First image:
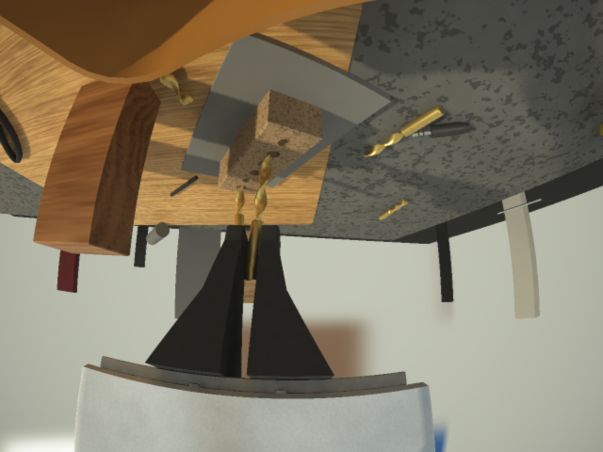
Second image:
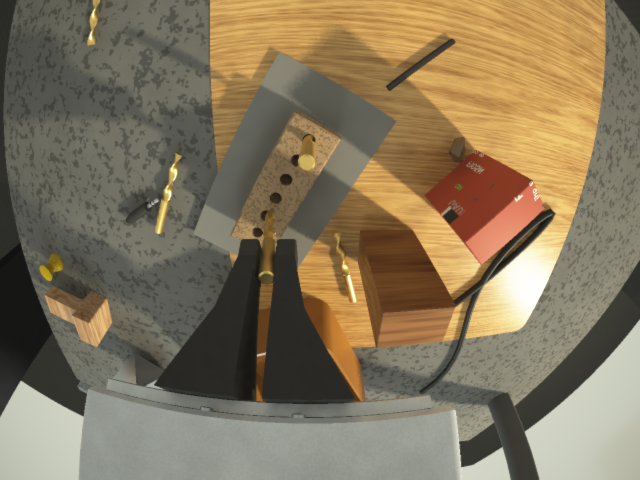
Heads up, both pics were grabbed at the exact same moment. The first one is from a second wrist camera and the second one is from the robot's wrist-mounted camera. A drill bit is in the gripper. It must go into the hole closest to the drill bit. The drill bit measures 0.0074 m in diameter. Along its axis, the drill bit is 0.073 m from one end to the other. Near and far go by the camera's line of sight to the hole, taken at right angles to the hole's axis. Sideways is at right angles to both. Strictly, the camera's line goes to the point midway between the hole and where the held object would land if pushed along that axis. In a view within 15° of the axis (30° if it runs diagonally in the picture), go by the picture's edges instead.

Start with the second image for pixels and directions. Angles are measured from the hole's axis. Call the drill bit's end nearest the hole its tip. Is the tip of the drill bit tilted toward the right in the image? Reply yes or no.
no
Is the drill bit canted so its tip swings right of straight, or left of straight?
Left
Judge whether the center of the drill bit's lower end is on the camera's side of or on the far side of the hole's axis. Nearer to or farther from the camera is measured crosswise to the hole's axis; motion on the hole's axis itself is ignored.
Camera's side
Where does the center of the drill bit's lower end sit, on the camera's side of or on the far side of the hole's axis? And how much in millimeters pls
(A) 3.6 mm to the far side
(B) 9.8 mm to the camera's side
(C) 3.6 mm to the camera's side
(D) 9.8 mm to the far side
C
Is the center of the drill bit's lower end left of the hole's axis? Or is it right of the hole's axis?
Right
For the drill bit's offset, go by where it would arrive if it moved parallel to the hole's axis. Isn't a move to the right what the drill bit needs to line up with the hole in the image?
No
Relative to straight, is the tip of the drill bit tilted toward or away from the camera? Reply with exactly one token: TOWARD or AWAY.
AWAY
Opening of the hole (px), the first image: [273, 154]
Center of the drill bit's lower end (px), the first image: [267, 157]
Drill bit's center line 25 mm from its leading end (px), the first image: [261, 195]
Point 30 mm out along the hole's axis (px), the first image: [271, 201]
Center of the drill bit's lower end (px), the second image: [271, 212]
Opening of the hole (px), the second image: [266, 215]
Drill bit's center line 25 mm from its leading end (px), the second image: [269, 229]
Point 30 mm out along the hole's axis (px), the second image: [258, 237]
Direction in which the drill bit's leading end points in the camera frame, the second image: [-0.12, -0.49, 0.86]
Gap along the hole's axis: 0.4 mm
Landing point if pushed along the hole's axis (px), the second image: [271, 212]
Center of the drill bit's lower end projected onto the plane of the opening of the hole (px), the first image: [267, 156]
